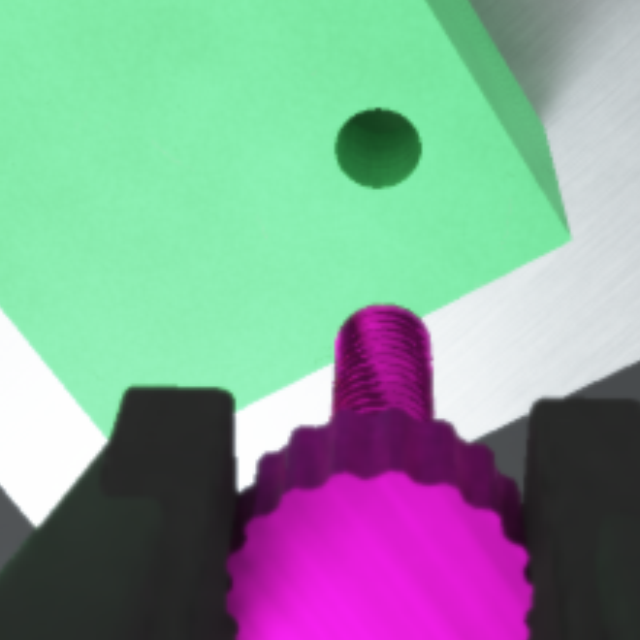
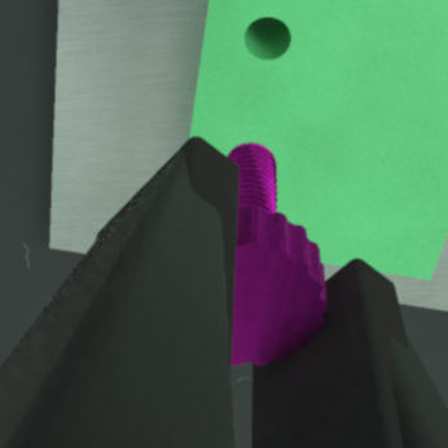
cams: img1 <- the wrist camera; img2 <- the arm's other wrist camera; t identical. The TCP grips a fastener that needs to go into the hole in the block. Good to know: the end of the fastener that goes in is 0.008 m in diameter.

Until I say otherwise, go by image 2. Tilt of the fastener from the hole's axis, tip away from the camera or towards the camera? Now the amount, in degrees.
0°
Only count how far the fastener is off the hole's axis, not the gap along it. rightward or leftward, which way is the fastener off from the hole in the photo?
leftward
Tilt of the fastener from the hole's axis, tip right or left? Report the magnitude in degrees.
0°
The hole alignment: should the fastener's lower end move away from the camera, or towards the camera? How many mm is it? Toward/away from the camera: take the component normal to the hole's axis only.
Towards, 0.8 mm
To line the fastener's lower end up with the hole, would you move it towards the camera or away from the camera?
Towards
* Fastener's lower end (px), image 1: [383, 343]
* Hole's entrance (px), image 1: [378, 148]
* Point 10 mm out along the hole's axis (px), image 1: [376, 185]
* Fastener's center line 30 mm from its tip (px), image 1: [378, 587]
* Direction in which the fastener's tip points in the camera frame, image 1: [0.07, -0.45, 0.89]
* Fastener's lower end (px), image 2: [250, 163]
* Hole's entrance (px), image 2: [267, 38]
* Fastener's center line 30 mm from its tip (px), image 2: [244, 300]
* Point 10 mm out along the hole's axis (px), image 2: [267, 59]
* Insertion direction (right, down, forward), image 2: [0.09, -0.49, 0.87]
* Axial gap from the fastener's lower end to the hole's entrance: 46.0 mm
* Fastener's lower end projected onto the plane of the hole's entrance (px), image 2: [257, 42]
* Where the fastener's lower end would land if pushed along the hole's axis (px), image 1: [388, 132]
